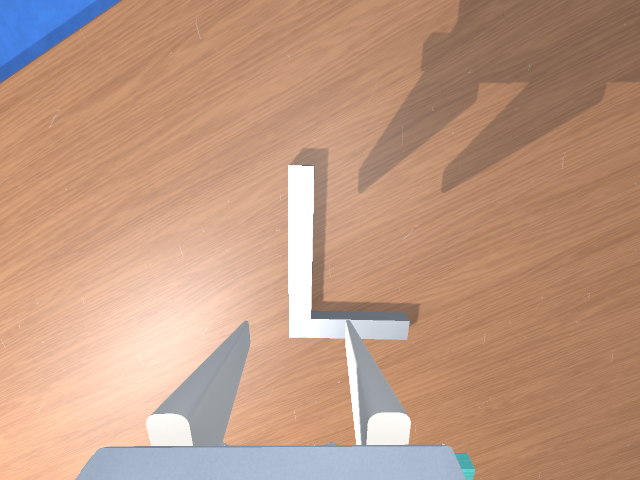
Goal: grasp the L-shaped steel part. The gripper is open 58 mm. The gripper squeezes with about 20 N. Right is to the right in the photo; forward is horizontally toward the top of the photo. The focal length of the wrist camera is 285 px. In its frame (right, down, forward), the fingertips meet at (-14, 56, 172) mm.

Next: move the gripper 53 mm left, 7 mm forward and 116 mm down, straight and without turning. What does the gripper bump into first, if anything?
The L-shaped steel part
